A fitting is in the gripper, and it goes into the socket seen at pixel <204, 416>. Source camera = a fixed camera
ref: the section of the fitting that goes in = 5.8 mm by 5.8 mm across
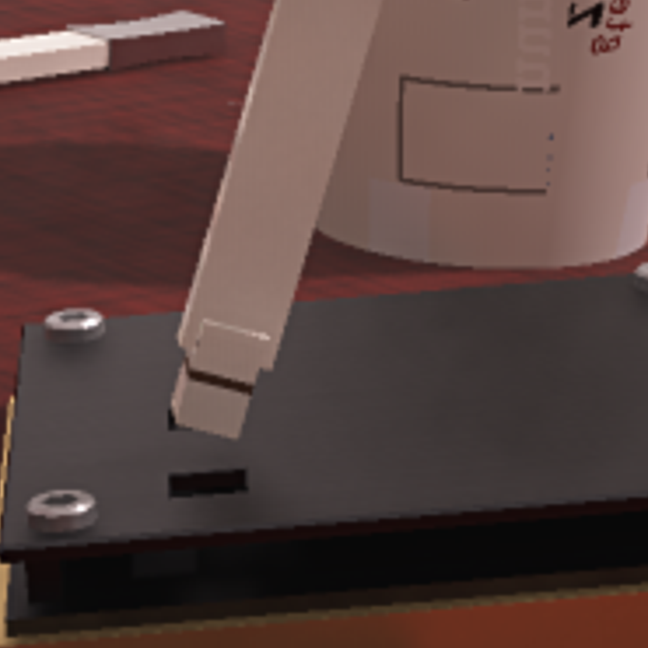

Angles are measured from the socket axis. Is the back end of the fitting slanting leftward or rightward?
It slants rightward.

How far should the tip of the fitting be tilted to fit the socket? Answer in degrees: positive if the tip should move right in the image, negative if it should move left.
+20.8°

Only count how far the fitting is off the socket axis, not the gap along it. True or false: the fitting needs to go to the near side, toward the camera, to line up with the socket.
False
